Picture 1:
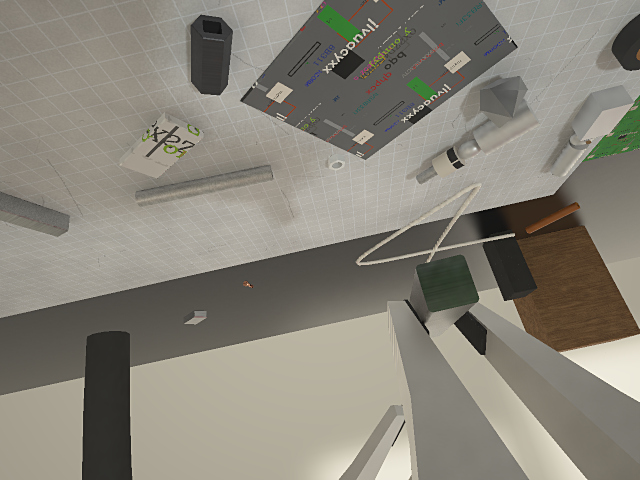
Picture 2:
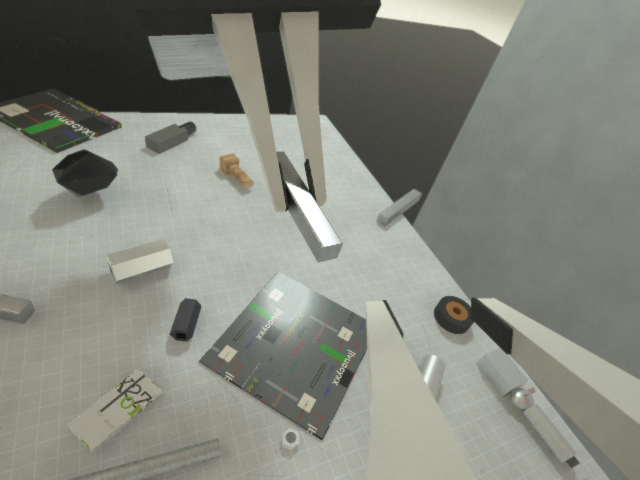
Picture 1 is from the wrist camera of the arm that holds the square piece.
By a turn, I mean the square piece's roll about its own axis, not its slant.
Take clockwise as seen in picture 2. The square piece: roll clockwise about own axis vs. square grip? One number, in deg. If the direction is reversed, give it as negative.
9.9
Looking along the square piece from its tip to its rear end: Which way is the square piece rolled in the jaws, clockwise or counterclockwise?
Clockwise
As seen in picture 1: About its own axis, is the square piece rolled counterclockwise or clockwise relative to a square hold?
Counterclockwise
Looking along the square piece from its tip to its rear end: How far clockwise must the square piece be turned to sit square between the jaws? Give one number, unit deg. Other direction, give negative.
-9.9
